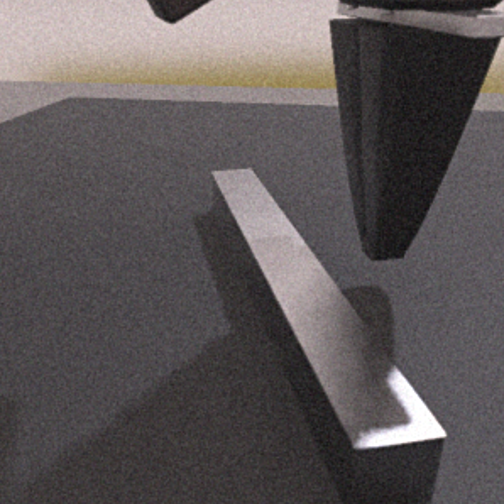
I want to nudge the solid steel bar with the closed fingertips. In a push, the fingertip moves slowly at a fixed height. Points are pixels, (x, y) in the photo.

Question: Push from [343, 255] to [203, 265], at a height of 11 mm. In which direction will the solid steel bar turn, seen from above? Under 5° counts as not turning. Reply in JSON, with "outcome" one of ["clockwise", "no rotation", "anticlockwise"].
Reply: {"outcome": "anticlockwise"}
